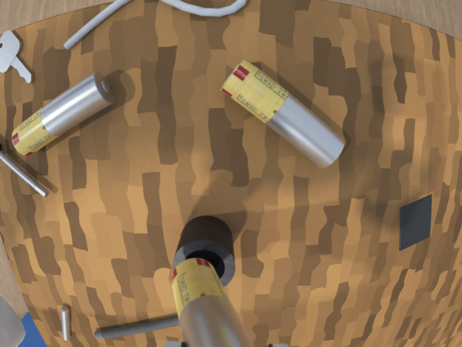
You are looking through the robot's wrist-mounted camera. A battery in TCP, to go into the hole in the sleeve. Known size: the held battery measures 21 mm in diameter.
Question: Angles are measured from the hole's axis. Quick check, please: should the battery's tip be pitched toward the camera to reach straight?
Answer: Yes

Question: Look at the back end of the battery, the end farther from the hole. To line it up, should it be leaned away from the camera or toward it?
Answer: Away

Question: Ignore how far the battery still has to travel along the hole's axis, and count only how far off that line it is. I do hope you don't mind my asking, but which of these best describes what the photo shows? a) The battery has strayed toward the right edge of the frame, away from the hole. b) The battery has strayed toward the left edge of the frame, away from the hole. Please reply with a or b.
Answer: b

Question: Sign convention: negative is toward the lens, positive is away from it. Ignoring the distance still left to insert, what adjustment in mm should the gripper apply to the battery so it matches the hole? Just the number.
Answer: 2.4

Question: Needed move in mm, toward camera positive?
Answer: -2.4 mm

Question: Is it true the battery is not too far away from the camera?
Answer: Yes

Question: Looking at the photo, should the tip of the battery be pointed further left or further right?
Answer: It should be pointed further right.

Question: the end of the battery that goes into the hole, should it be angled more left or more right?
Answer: right
